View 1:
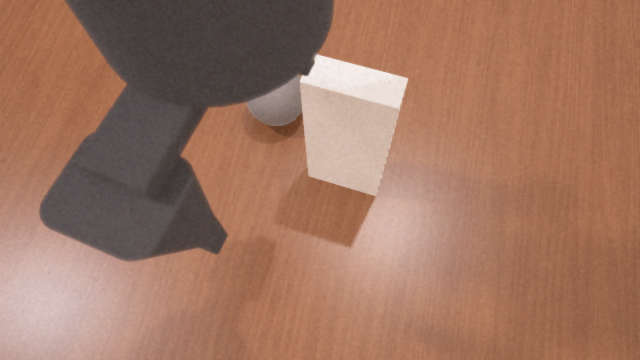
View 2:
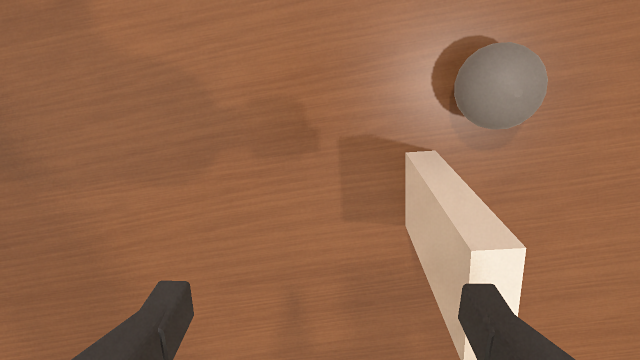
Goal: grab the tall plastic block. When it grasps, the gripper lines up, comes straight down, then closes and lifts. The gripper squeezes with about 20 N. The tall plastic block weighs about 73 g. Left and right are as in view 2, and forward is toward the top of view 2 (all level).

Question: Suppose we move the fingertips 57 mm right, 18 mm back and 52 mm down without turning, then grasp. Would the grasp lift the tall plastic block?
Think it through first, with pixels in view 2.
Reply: Open fingertips: [381, 254] and [556, 256]
Their height above the table: 75 mm
Way in: clear.
The fingers overlap it by 32 mm from their tips.
Width at the pads: 16 mm
Once gripped, the pads press on it head-on.
Weight: about 73 g
Center of mass: [446, 233], 1 mm horizontally from the middle of where it's gripped
The pads can hold that.
Answer: Yes

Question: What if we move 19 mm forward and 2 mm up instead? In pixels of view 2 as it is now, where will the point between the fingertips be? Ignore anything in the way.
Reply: [325, 242]

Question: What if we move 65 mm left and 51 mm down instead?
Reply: [156, 214]
